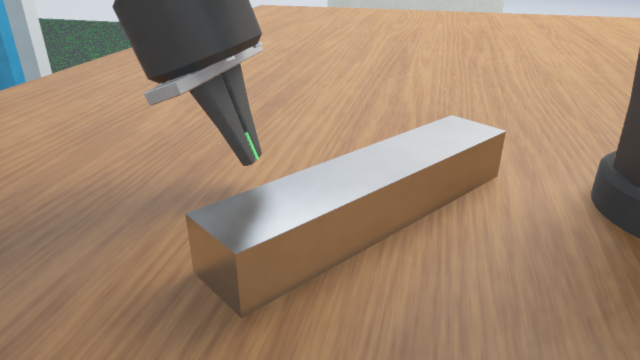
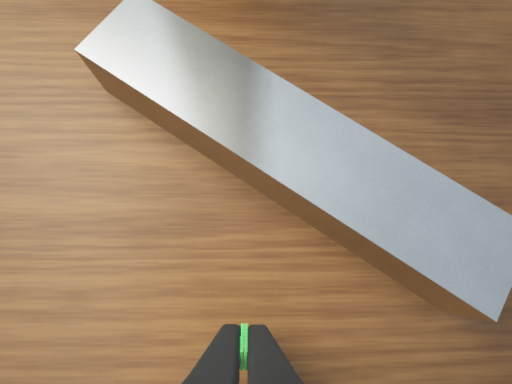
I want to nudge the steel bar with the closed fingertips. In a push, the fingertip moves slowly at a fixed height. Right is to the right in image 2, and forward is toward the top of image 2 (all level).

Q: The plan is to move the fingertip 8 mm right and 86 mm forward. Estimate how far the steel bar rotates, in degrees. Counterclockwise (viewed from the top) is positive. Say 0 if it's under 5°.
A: -9
